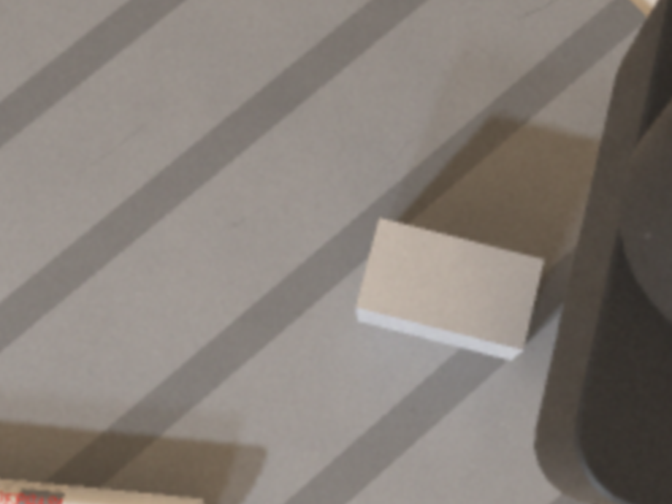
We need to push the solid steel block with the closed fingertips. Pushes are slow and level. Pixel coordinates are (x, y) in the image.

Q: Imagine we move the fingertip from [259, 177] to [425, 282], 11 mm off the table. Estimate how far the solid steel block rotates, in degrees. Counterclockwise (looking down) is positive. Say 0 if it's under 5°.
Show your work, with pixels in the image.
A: In the image, it goes mostly right.
The center of mass is at [447, 291].
The push's line passes through the center of mass.
Pushing right, through the center of mass, slides it with almost no turn.
Answer: 0
